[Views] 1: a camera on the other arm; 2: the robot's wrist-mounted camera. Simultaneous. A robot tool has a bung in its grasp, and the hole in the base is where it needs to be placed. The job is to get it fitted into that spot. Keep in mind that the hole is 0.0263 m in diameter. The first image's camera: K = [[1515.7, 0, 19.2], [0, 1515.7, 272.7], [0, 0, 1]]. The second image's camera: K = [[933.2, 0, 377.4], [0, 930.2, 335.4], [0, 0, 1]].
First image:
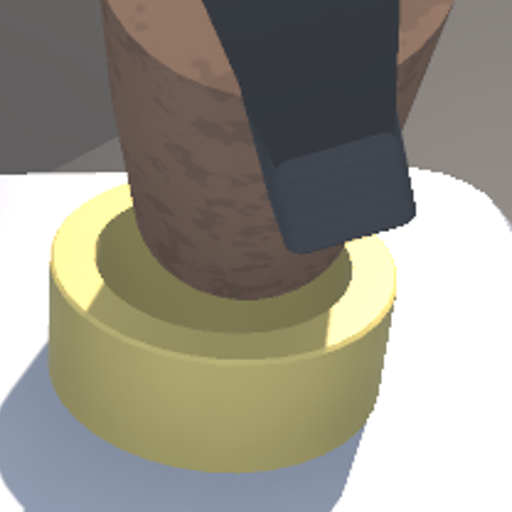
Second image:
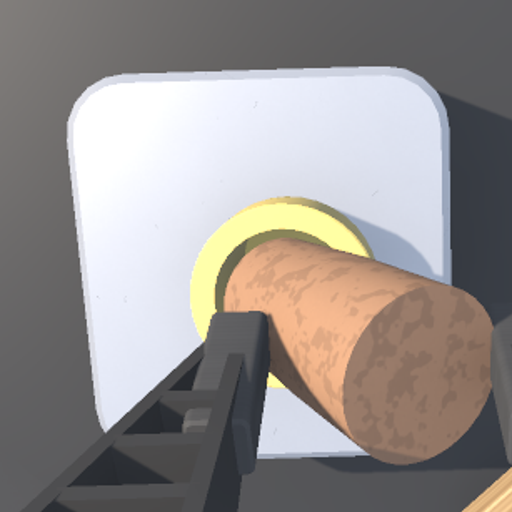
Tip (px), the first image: (243, 197)
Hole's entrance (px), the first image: (222, 257)
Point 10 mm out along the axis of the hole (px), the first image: (230, 172)
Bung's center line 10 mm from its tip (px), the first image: (250, 151)
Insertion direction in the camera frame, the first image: [0.00, 0.83, 0.56]
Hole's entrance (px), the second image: (284, 298)
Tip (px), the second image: (281, 298)
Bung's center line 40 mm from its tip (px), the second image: (409, 368)
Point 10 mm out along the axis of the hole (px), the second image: (279, 310)
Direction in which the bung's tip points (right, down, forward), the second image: [-0.55, -0.29, 0.79]
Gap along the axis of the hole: 7.1 mm
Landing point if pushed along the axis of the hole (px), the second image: (284, 290)
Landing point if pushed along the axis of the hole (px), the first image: (237, 256)
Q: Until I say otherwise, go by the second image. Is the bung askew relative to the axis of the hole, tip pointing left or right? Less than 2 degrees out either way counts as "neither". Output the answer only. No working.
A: Left
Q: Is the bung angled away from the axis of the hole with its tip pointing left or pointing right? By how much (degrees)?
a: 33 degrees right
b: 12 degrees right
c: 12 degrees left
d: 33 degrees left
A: d
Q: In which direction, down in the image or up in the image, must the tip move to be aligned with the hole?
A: Down
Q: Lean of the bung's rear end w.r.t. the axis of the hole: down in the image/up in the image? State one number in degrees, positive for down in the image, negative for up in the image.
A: 5
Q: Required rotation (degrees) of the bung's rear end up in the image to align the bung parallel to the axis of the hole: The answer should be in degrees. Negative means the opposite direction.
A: 5
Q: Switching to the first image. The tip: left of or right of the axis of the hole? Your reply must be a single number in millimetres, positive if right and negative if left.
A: 1.6
